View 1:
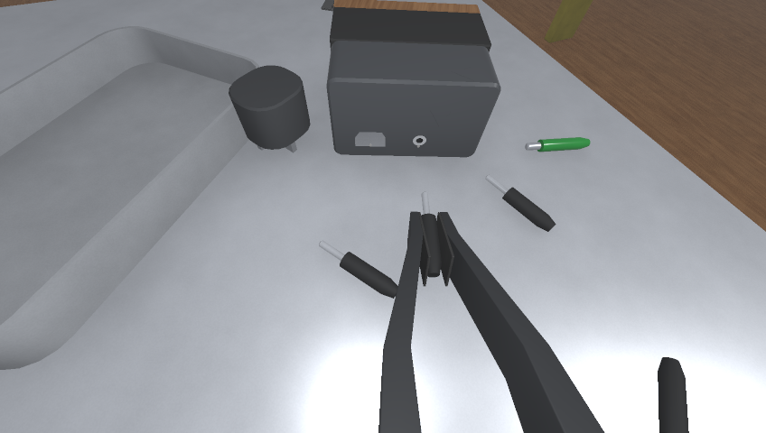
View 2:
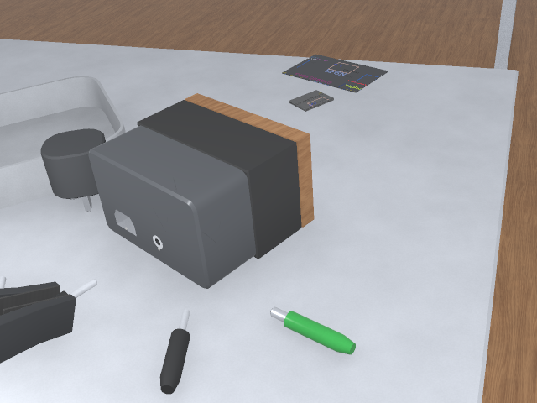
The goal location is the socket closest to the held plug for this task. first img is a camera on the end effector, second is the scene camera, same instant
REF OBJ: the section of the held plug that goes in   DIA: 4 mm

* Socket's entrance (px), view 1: (419, 140)
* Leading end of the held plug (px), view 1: (424, 193)
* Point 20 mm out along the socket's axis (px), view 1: (422, 162)
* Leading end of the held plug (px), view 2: (95, 281)
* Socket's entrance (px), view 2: (157, 242)
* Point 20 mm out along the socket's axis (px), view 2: (130, 258)
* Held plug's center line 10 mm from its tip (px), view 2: (80, 290)
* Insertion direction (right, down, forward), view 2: [0.69, -0.45, 0.57]
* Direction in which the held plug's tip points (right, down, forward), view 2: [0.69, -0.45, 0.57]
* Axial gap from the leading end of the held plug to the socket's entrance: 43.9 mm
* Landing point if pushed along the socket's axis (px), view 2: (157, 242)
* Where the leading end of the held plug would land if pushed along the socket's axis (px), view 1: (418, 141)
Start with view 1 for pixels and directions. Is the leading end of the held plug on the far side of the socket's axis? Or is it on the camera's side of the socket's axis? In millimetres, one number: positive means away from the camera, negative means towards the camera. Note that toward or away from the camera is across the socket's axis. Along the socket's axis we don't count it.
0.7
